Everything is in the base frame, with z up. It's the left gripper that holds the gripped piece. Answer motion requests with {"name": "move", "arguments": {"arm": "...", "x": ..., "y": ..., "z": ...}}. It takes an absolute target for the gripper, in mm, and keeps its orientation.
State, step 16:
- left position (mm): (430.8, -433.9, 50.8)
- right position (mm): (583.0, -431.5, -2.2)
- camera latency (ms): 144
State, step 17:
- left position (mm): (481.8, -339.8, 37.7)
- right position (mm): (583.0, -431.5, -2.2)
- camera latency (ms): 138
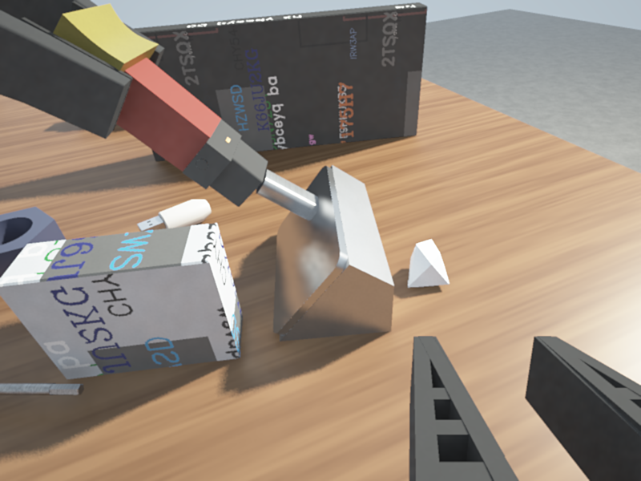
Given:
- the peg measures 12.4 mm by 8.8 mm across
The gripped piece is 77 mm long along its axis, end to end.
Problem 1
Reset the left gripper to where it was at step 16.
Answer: {"name": "move", "arguments": {"arm": "left", "x": 430.8, "y": -433.9, "z": 50.8}}
